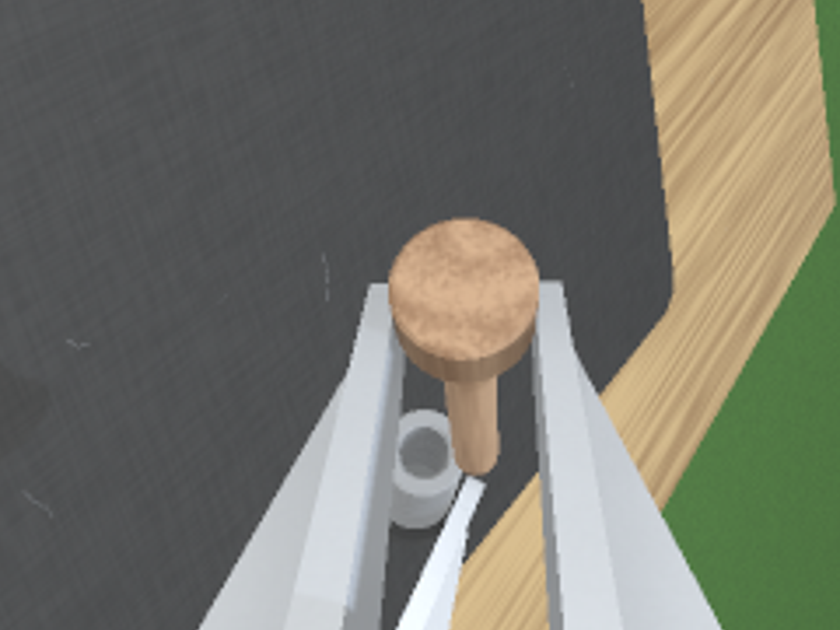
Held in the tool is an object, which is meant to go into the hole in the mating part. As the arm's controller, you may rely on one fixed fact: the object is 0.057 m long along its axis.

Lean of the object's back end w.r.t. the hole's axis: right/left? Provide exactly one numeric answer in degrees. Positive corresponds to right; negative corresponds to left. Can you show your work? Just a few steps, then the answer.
Tip at (475, 451)
50 mm back along its center line: (465, 311)
If it were straight, that would be at (522, 317)
The difference has a component of 57.0 px left
At about 9.43 px/mm, that's 57.0 / 9.43 = 6.0 mm
Its back end leans asin(6.0 / 50) = 7° that way, so its tip points right
Answer: -7
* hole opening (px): (424, 451)
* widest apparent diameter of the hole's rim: 50 px
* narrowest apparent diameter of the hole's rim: 49 px
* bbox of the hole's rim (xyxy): [399, 426, 448, 476]
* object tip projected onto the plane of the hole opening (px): (468, 471)
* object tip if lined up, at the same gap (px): (428, 430)
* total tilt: 7 degrees
